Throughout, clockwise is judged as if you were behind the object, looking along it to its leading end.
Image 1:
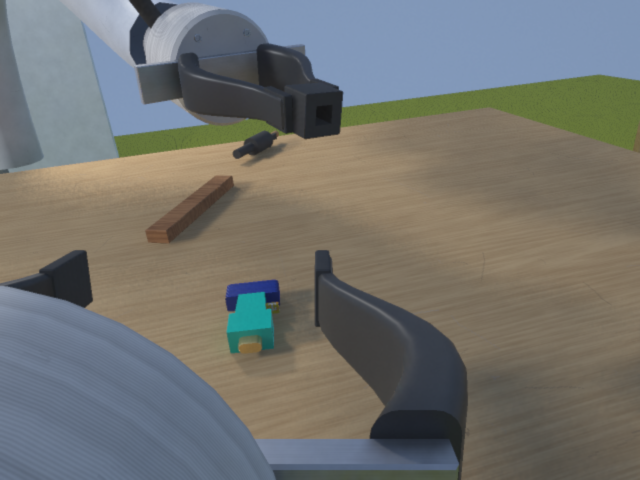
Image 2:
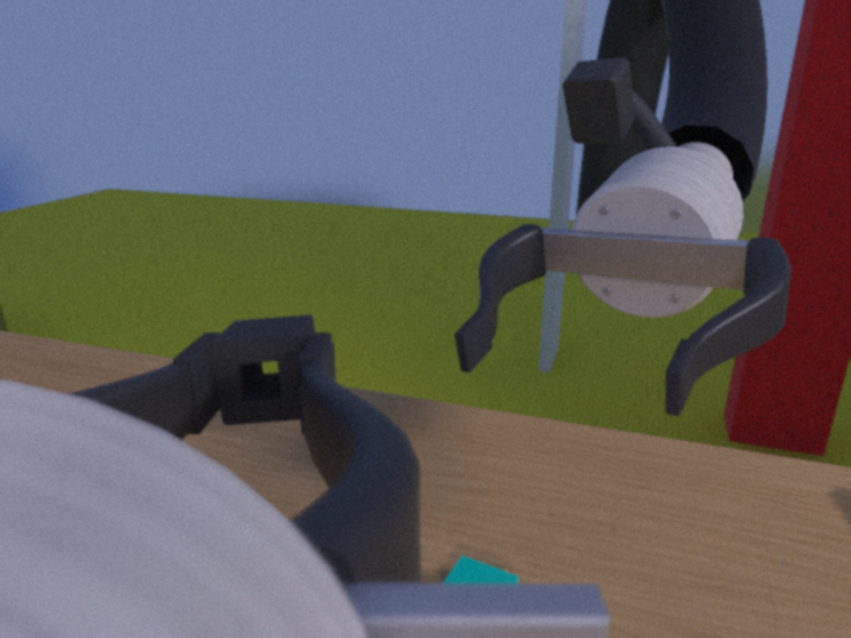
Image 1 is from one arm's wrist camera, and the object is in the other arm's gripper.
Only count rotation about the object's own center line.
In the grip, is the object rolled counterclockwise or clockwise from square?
Counterclockwise

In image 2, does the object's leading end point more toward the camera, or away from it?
Away

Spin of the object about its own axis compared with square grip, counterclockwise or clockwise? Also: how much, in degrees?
Counterclockwise, 5°
